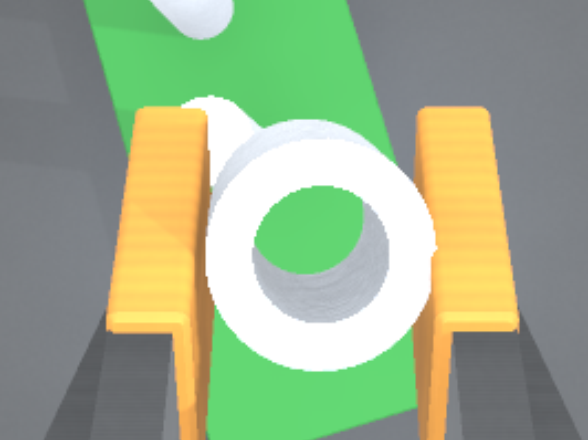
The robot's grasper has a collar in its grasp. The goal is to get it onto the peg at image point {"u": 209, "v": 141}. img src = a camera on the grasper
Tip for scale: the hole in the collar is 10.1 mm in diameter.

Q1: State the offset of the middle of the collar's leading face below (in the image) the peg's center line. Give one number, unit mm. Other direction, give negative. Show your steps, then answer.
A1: Leading end at x=305, y=216, peg at x=209, y=141
Gap along the axis ≈ 22.6 mm
Pushed straight on, it lands at x=311, y=213
Its miss has a component of 72.7 px down in the image
Scale that way ≈ 9.91 px/mm
Offset = 72.7 / 9.91 = 7.3 mm
Answer: 7.3

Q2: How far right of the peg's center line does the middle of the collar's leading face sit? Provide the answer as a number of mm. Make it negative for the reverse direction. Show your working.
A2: Leading end at x=305, y=216, peg at x=209, y=141
Gap along the axis ≈ 22.6 mm
Pushed straight on, it lands at x=311, y=213
Its miss has a component of 102.6 px right
Scale that way ≈ 9.82 px/mm
Offset = 102.6 / 9.82 = 10.4 mm
Answer: 10.4

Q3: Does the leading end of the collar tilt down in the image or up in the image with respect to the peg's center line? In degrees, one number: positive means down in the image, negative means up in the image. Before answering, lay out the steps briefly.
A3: Leading end at x=305, y=216
20 mm back along its center line: x=319, y=251
If it were straight, that would be at x=299, y=218
The difference has a component of 32.5 px down in the image
At about 13.67 px/mm, that's 32.5 / 13.67 = 2.4 mm
Its rear end leans asin(2.4 / 20) = 7° that way, so its leading end points up in the image
Answer: -7

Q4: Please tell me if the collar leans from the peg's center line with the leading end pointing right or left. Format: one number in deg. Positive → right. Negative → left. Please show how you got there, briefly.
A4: Leading end at x=305, y=216
20 mm back along its center line: x=319, y=251
If it were straight, that would be at x=299, y=218
The difference has a component of 20.5 px right
At about 13.48 px/mm, that's 20.5 / 13.48 = 1.5 mm
Its rear end leans asin(1.5 / 20) = 4° that way, so its leading end points left
Answer: -4
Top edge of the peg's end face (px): x=209, y=96
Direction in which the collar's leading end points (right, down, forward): [-0.06, 0.02, 1.00]
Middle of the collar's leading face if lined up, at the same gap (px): x=187, y=131
